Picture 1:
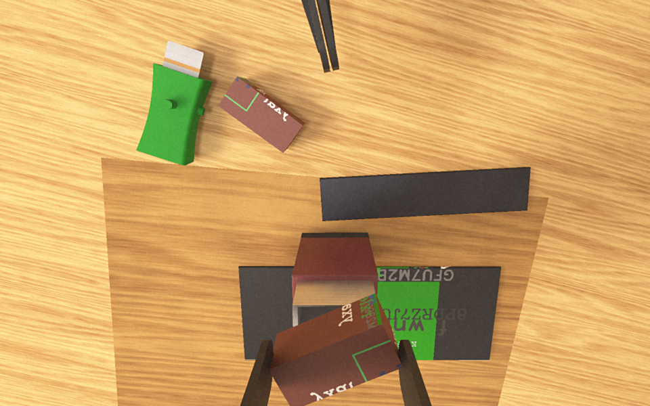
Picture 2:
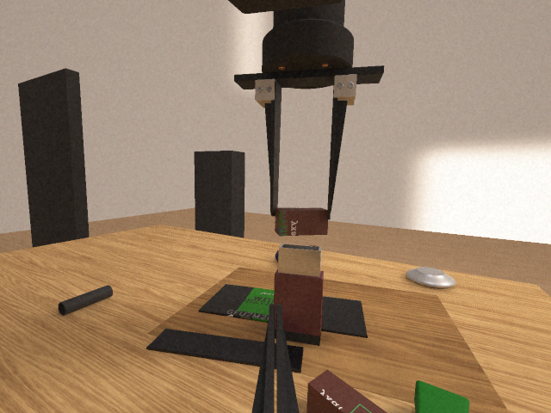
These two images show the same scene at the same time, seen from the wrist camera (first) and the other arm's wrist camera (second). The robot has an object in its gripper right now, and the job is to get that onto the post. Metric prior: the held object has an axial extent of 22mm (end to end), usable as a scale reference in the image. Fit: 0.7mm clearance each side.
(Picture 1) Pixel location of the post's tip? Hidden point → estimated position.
(335, 318)
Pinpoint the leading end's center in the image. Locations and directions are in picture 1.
(335, 332)
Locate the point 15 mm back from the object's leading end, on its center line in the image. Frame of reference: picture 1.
(335, 355)
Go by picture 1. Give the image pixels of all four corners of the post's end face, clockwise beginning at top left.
(292, 305), (377, 305), (377, 331), (293, 331)
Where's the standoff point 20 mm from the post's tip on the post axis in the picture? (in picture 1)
(335, 345)
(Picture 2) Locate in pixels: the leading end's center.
(300, 233)
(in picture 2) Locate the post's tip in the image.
(300, 247)
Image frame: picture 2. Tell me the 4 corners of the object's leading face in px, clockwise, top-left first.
(274, 231), (319, 230), (327, 234), (279, 236)
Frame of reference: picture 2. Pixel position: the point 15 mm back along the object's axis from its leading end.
(301, 217)
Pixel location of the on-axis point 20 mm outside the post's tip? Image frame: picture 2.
(301, 226)
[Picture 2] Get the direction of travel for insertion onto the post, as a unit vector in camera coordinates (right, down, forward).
[-0.02, 0.99, 0.12]
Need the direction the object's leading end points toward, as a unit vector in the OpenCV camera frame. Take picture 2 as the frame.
[-0.02, 0.99, 0.12]
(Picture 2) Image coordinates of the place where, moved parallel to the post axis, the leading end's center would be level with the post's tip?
(300, 247)
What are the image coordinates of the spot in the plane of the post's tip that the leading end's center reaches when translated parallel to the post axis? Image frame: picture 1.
(335, 313)
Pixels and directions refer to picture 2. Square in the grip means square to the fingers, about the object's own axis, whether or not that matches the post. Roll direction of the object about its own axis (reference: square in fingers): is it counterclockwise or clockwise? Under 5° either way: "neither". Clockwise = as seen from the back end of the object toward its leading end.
counterclockwise
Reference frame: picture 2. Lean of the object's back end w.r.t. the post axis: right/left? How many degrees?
0°
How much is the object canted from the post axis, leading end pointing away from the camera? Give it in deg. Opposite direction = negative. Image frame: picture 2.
0
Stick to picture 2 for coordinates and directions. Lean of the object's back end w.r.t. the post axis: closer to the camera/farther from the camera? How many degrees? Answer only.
0°
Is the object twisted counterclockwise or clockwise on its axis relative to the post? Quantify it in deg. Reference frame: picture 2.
25° counterclockwise
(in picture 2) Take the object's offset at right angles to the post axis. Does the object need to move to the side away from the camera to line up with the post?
Yes
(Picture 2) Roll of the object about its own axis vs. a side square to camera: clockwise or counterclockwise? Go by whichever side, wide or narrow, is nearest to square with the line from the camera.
counterclockwise
